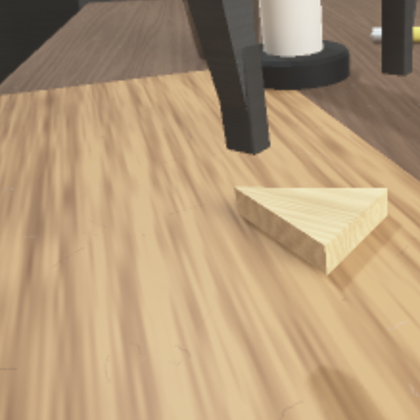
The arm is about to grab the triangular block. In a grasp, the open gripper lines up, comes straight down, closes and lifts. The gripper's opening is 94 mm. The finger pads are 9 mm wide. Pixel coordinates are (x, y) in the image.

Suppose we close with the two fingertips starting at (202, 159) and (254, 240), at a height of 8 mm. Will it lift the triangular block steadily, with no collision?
No.
